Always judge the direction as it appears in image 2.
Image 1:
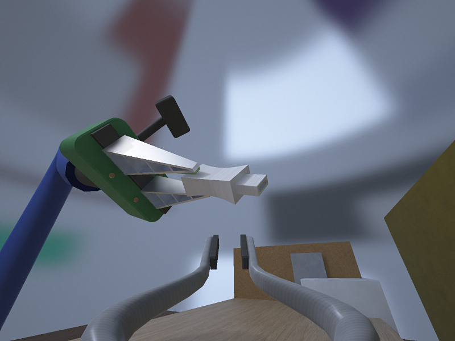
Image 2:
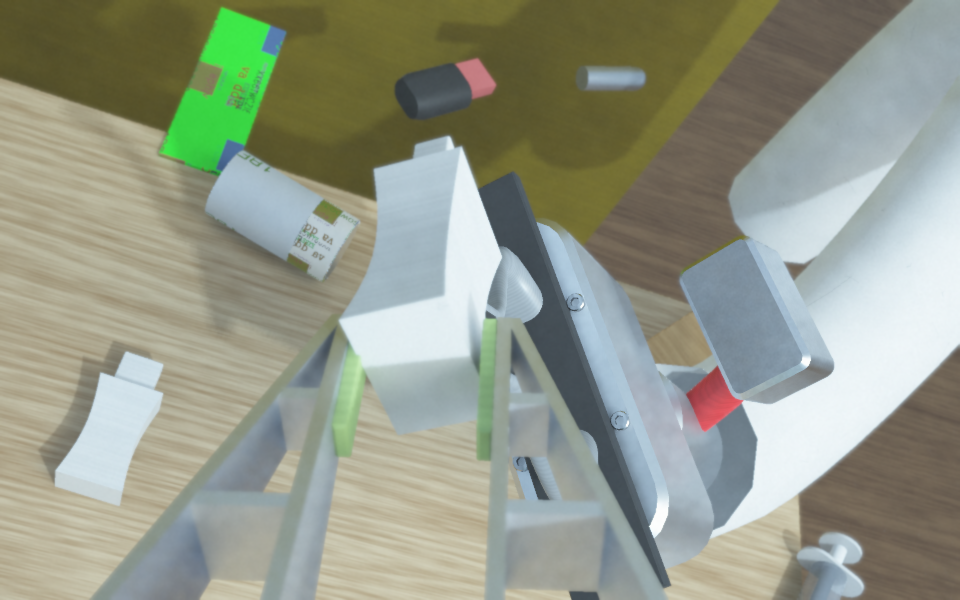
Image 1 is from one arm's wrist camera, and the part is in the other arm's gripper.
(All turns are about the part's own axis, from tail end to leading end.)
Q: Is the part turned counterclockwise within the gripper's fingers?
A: Yes

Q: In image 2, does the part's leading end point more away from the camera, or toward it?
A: Away
